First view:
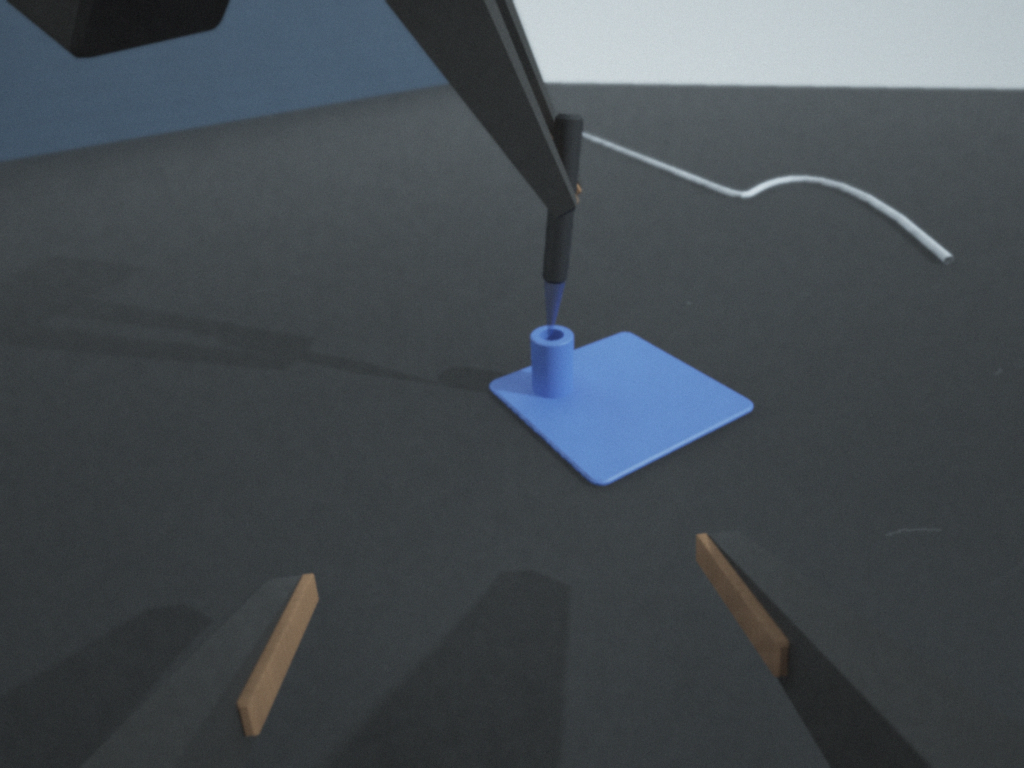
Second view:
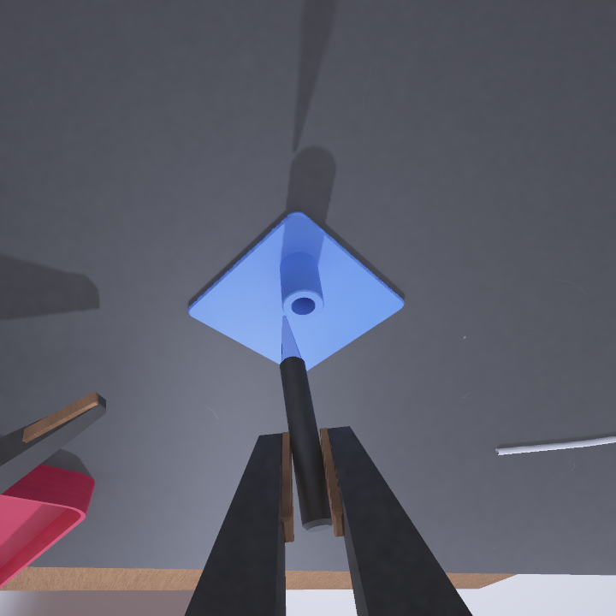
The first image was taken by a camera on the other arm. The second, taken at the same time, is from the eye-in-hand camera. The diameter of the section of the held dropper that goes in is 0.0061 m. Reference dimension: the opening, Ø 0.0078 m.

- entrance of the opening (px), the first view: [551, 334]
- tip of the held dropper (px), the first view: [549, 334]
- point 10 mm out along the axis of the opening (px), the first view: [551, 305]
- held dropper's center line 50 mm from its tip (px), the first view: [565, 157]
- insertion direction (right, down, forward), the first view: [0.05, 0.83, 0.55]
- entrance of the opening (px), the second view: [303, 306]
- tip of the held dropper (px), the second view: [284, 316]
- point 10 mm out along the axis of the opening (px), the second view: [306, 329]
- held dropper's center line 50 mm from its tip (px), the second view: [311, 480]
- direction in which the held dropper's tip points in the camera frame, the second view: [-0.16, -0.75, 0.64]
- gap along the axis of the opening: 3.5 mm
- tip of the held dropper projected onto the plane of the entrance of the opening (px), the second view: [283, 308]
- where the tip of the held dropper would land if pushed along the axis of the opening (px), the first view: [550, 344]

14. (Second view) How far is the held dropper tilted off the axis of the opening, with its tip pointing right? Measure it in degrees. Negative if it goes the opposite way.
-4.2

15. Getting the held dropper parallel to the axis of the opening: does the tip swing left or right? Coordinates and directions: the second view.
right

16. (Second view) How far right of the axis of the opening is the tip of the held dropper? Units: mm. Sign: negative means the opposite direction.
-6.3

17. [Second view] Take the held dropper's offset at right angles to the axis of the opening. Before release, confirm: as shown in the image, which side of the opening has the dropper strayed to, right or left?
Left

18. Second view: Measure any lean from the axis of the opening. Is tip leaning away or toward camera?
toward

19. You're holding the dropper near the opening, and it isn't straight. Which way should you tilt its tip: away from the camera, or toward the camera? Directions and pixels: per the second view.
away

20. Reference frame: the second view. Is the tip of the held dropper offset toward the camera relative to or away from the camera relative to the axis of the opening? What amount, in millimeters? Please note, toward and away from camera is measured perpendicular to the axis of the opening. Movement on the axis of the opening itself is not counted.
away, 0.2 mm
